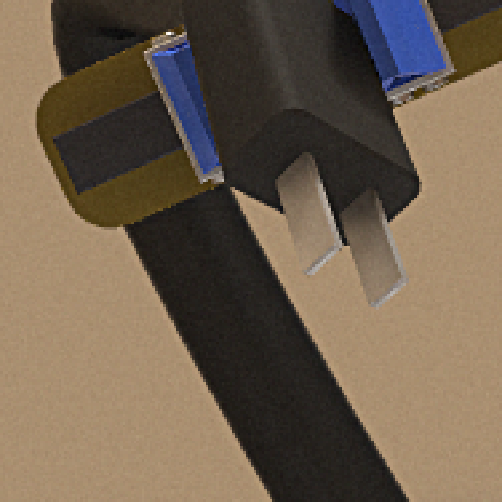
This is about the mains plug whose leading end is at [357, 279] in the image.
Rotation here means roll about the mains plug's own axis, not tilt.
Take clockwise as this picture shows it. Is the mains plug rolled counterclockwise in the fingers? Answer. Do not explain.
Yes
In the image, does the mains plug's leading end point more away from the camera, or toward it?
Toward
